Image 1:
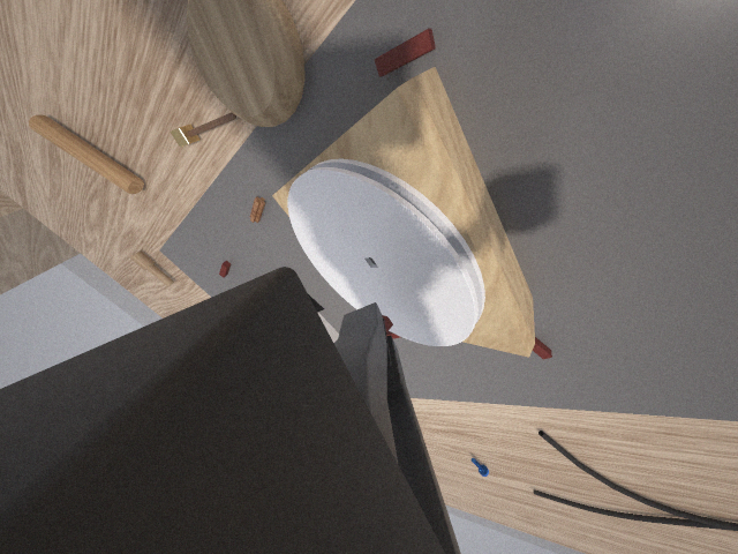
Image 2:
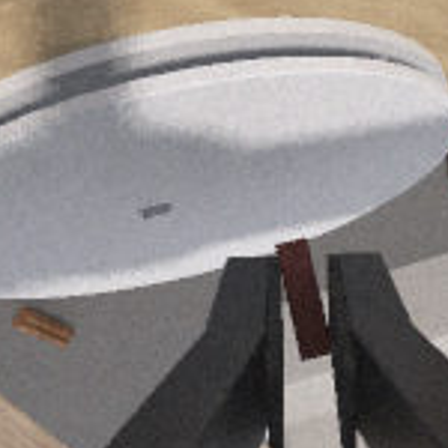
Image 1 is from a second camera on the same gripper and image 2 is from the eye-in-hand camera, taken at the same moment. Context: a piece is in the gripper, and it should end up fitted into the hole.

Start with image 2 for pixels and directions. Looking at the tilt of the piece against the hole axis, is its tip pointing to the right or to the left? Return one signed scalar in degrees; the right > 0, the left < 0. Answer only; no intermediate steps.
2.2
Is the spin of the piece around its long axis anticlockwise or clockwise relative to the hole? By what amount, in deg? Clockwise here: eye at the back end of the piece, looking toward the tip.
Unclear from this view: probably between 11.0° clockwise and 26.0° anticlockwise. A closer look or another angle would help.
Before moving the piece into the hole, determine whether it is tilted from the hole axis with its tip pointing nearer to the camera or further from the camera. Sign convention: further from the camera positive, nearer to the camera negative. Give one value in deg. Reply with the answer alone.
-3.7
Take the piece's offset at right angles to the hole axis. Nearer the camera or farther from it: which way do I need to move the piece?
Farther from it.
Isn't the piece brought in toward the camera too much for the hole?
Yes
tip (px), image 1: (387, 319)
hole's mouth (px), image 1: (371, 263)
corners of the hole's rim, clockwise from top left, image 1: (363, 258), (371, 257), (378, 267), (370, 268)
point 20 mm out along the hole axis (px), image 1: (350, 285)
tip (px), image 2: (290, 243)
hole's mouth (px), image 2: (156, 210)
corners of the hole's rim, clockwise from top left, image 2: (136, 210), (169, 201), (174, 211), (143, 219)
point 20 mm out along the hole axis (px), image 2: (173, 290)
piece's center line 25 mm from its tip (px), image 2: (317, 355)
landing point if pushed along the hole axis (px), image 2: (269, 169)
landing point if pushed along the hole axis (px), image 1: (404, 297)
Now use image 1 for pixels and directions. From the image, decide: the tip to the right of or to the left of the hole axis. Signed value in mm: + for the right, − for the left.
29.1
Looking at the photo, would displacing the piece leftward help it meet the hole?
Yes
